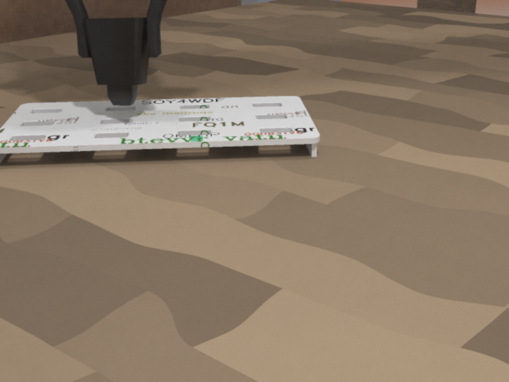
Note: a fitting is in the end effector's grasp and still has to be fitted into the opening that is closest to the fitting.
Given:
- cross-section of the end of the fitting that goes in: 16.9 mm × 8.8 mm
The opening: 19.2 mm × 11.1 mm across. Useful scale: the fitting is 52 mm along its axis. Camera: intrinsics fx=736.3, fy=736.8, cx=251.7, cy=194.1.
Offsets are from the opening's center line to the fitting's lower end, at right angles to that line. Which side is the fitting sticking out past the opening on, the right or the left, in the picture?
right
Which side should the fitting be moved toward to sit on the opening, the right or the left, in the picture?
left
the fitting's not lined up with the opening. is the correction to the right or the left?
to the left
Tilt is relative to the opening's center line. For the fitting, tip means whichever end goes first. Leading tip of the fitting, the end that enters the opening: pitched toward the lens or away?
Toward the lens
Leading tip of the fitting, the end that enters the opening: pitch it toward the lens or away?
Away
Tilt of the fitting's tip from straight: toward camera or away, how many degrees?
Toward, 8.0°
